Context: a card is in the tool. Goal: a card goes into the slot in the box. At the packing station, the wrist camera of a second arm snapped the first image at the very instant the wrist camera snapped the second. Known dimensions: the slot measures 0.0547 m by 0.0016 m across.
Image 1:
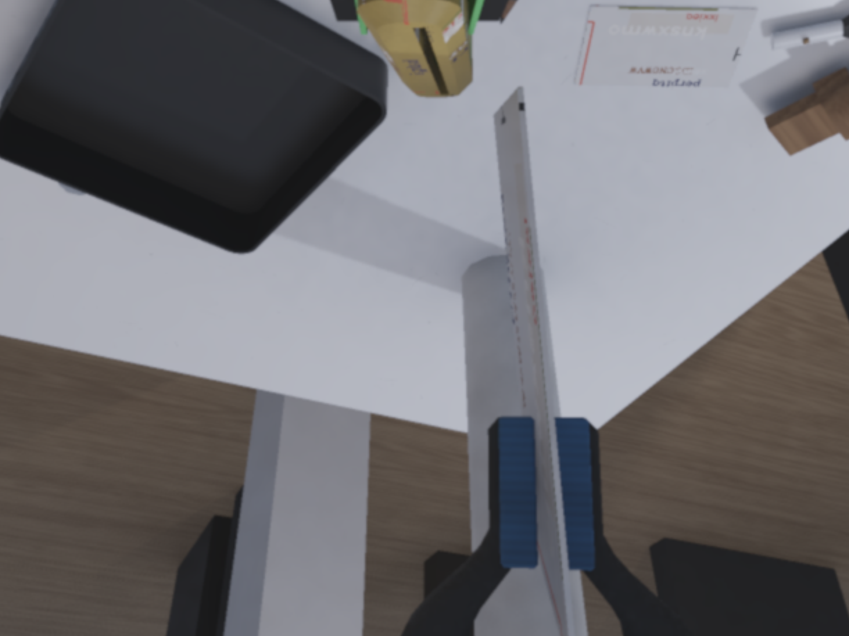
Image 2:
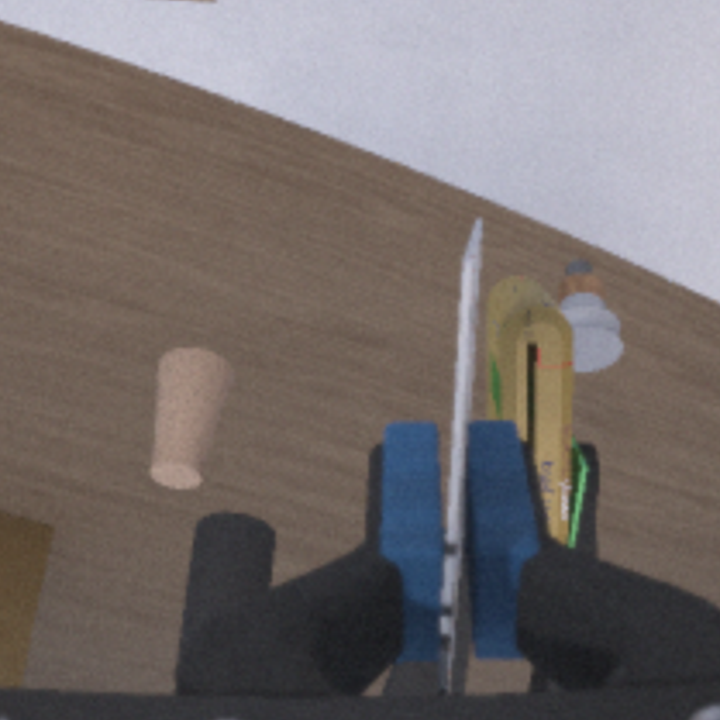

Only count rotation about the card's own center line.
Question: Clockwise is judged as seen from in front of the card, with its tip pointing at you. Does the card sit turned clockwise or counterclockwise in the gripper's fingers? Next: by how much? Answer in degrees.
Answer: counterclockwise, 4°
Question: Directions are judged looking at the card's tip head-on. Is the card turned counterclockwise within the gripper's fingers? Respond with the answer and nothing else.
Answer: yes
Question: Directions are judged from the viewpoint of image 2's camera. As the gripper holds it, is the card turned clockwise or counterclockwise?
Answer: clockwise
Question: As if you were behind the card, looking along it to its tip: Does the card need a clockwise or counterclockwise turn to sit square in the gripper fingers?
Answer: counterclockwise
